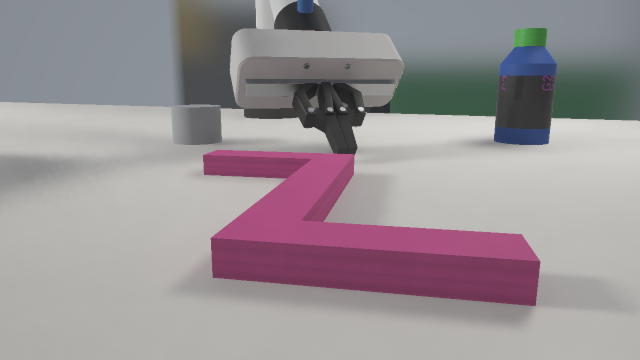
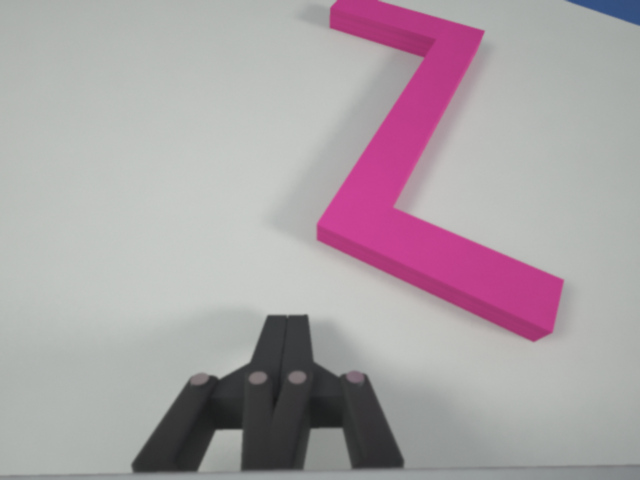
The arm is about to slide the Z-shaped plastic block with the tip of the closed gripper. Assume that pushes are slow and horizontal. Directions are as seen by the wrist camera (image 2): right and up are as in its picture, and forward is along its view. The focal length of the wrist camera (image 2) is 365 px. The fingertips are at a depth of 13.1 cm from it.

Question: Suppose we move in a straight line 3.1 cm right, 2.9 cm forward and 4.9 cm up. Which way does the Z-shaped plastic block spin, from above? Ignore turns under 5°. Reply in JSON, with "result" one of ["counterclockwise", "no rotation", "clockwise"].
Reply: {"result": "no rotation"}

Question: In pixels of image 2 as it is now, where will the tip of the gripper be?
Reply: [364, 201]
